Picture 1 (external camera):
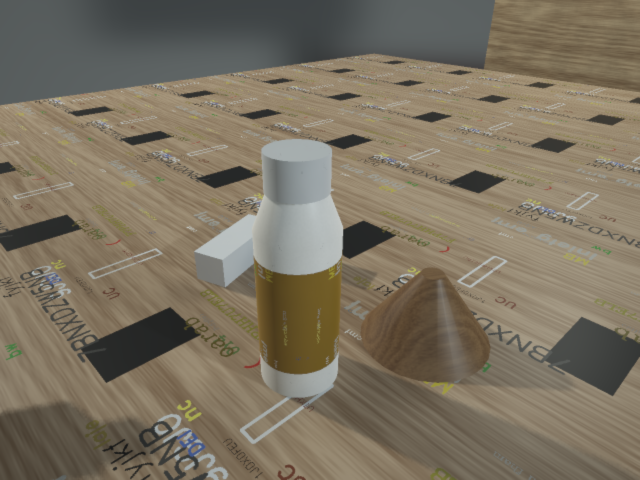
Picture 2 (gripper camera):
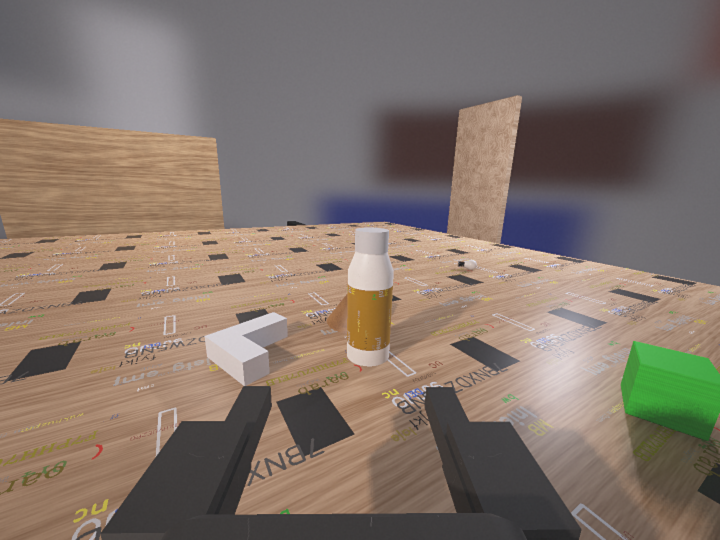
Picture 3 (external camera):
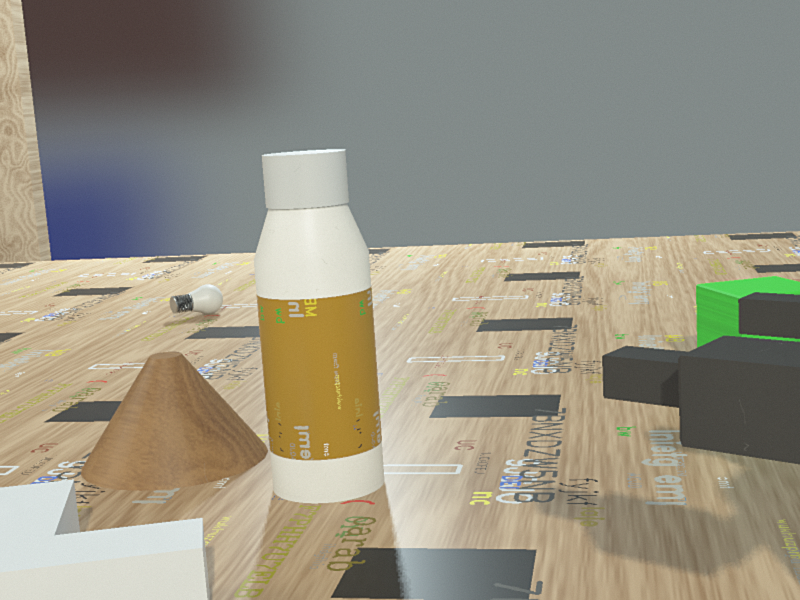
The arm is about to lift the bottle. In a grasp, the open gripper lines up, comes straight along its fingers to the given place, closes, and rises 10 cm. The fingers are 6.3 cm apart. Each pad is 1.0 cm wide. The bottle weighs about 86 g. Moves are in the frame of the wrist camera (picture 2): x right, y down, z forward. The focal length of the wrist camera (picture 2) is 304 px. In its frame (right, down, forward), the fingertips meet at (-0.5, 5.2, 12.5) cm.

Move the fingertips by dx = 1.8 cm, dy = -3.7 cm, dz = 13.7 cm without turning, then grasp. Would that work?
Yes

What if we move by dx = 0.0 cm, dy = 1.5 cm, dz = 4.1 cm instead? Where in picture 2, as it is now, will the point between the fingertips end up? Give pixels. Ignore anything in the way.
(351, 391)

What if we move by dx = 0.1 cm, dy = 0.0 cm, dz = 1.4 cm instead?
(353, 383)

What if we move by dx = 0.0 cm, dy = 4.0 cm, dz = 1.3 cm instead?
(349, 471)

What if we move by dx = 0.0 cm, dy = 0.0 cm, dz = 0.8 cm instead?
(349, 388)

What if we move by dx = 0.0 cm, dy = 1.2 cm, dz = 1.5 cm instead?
(350, 407)

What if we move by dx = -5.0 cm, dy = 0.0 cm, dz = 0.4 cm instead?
(231, 391)

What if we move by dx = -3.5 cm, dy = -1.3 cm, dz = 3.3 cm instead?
(283, 344)

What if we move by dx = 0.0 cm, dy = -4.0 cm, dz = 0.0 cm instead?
(348, 298)
